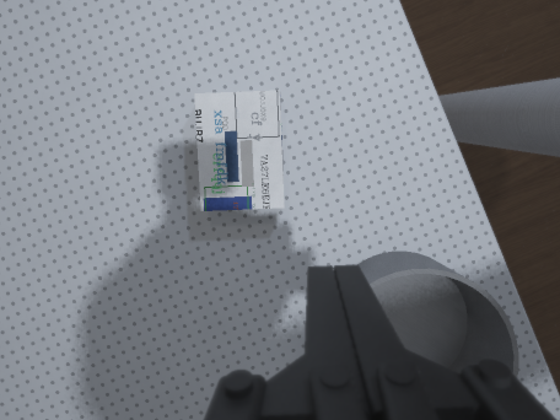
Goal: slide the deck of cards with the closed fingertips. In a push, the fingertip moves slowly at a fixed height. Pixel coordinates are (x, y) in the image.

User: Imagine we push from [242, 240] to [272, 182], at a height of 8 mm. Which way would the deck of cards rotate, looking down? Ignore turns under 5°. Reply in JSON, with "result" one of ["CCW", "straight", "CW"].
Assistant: {"result": "CCW"}
